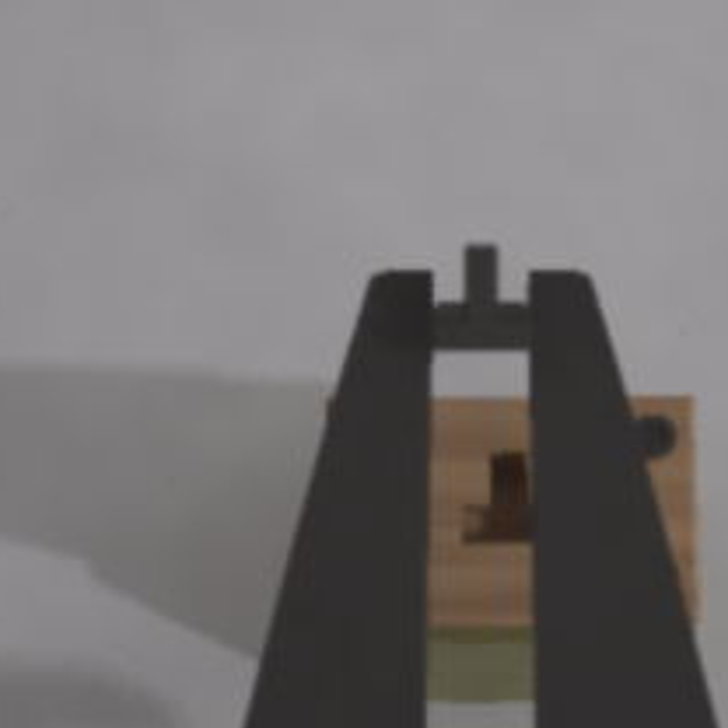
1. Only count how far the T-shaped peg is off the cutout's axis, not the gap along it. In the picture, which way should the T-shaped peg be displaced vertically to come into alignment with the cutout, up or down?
Down
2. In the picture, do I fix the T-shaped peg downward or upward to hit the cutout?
Fix it downward in the picture.
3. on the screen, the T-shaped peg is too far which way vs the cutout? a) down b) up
b
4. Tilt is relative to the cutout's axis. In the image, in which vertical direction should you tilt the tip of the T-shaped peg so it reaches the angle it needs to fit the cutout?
Down
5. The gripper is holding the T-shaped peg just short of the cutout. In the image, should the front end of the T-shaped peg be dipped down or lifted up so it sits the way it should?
down
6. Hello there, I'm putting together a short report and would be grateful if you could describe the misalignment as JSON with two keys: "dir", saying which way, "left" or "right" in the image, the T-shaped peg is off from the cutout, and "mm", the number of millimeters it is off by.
{"dir": "left", "mm": 3.5}
